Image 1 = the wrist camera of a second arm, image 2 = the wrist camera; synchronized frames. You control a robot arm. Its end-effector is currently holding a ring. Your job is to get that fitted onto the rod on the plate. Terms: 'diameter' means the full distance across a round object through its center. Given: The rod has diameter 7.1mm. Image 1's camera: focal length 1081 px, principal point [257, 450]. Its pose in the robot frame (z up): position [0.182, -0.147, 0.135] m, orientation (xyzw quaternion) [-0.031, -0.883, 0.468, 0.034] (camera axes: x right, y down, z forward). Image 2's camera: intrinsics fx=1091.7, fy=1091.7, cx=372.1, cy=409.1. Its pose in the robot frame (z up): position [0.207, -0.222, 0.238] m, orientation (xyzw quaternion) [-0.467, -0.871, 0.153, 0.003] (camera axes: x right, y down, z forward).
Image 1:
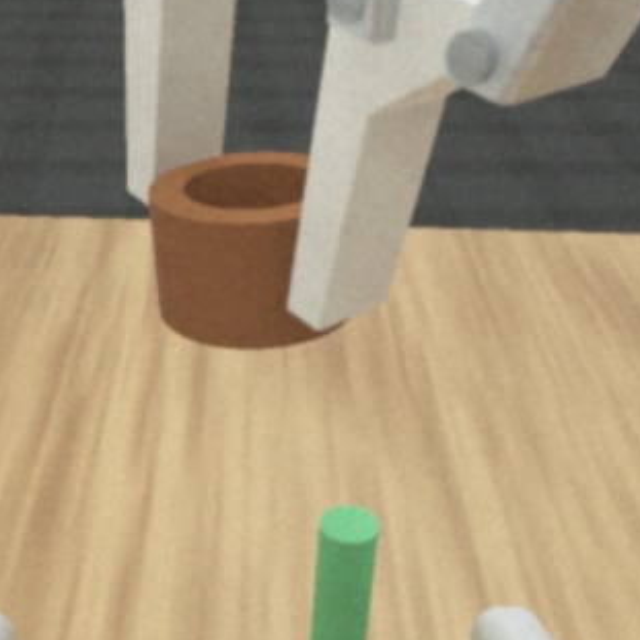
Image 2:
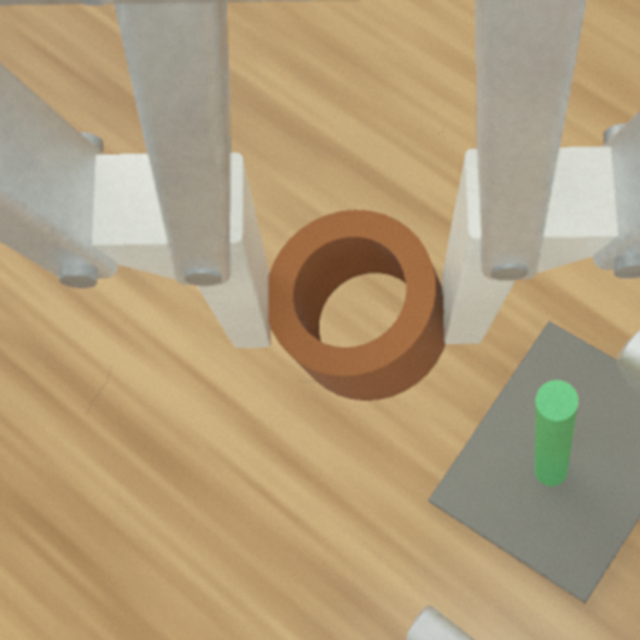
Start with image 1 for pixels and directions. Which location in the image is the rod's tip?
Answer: [349, 523]
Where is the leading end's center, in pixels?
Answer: [258, 305]
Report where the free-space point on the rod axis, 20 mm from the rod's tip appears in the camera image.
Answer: [363, 375]
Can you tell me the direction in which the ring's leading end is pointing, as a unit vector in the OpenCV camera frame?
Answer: [0.04, 0.84, 0.54]
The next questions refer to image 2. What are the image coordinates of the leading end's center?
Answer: [371, 323]
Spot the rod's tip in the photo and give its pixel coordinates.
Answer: [556, 400]
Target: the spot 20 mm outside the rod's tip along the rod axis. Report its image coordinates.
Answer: [559, 364]
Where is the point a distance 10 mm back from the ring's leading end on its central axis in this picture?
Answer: [358, 304]
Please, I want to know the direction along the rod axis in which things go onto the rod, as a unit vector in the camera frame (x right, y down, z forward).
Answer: [0.14, 0.27, 0.95]
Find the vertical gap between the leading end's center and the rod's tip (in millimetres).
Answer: 13
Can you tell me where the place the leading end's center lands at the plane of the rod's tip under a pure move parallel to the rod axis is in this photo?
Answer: [381, 349]
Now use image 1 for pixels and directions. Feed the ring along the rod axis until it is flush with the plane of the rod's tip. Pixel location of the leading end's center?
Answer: [255, 389]
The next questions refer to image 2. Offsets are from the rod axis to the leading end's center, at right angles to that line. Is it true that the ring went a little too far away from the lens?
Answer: Yes
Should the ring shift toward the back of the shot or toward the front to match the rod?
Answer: Toward the front
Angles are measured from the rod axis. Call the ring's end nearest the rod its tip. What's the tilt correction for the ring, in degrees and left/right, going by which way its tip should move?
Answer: 4° left
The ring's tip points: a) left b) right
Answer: b
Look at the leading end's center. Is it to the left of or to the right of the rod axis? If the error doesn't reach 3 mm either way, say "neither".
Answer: left
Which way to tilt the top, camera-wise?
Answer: Away from the camera.
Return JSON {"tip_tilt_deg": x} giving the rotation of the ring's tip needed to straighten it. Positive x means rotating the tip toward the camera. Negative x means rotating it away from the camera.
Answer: {"tip_tilt_deg": 2}
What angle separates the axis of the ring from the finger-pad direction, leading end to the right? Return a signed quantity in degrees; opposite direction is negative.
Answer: 12
